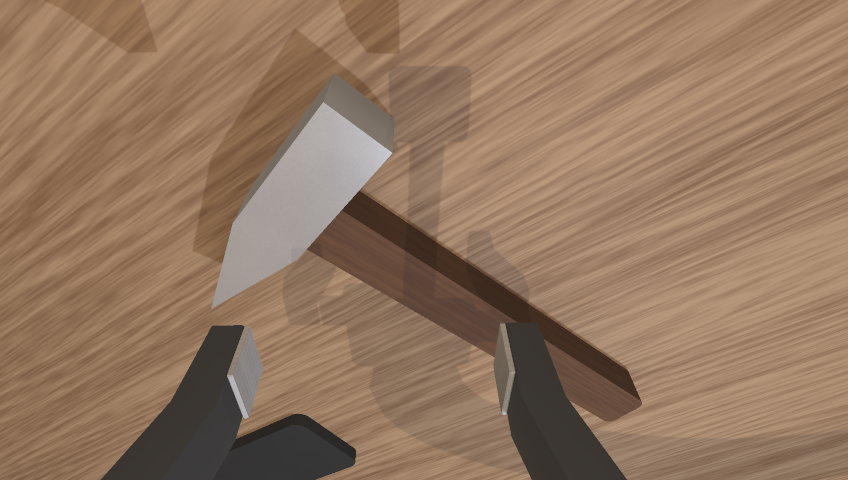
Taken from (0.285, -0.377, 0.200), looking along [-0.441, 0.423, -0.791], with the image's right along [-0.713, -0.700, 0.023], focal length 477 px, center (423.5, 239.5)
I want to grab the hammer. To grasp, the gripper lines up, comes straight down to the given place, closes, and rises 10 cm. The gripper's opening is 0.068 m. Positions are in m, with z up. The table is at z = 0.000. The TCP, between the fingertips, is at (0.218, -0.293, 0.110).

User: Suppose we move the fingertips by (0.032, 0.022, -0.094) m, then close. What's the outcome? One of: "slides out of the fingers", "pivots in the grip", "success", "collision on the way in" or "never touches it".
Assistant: collision on the way in
